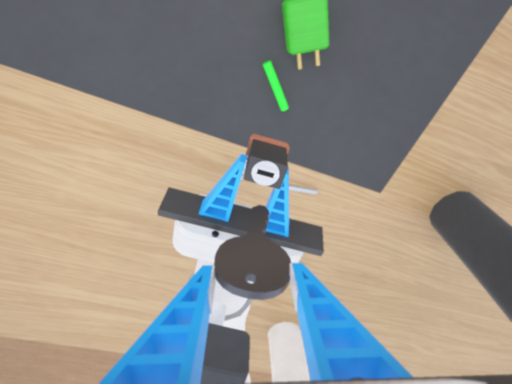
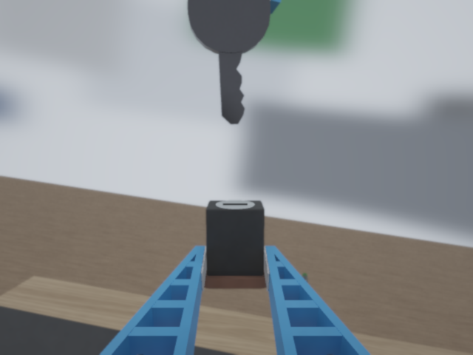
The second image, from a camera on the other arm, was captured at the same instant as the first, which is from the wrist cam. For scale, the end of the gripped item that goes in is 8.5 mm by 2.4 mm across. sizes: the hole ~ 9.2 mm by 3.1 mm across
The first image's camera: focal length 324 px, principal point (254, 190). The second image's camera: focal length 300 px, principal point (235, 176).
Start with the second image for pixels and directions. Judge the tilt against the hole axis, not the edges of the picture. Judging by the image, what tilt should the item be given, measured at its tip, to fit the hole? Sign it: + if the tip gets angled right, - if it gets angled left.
-3°
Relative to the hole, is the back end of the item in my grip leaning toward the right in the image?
No
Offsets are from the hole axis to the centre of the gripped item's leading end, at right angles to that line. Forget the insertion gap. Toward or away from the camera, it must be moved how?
Away from the camera
